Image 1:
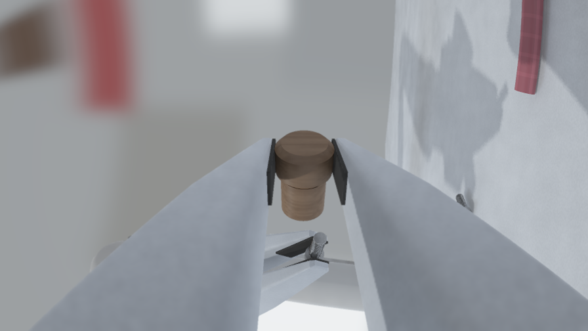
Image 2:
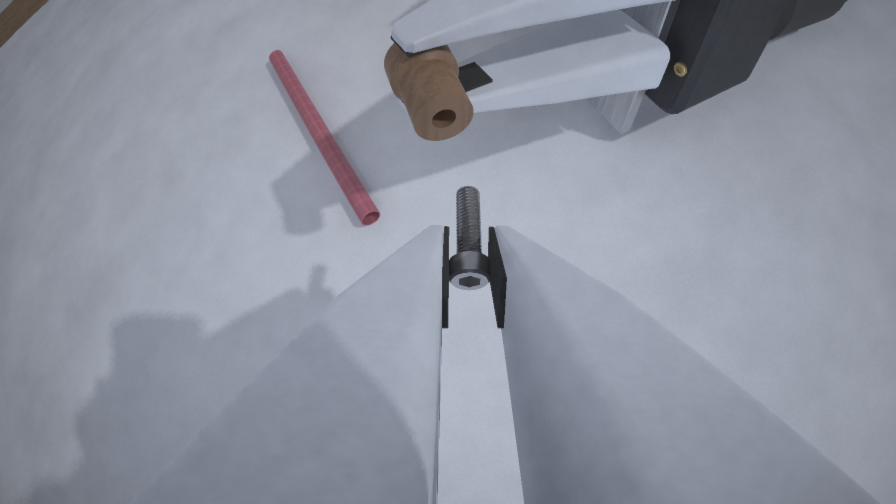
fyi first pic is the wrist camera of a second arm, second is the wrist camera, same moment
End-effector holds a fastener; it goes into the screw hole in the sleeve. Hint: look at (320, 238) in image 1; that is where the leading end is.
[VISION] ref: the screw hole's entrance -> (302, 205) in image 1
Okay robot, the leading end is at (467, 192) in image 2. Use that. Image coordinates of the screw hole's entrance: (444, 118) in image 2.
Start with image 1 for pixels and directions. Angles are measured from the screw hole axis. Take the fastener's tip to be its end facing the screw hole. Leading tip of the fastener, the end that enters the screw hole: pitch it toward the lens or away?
Away
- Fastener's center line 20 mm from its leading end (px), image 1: (313, 256)
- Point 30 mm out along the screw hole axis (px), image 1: (300, 261)
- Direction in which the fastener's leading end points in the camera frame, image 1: [0.06, -0.58, -0.82]
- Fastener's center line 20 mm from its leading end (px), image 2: (469, 276)
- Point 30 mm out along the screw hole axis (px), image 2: (493, 231)
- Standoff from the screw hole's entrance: 15.9 mm
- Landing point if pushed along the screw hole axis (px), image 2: (444, 139)
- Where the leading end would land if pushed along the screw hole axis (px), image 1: (323, 206)
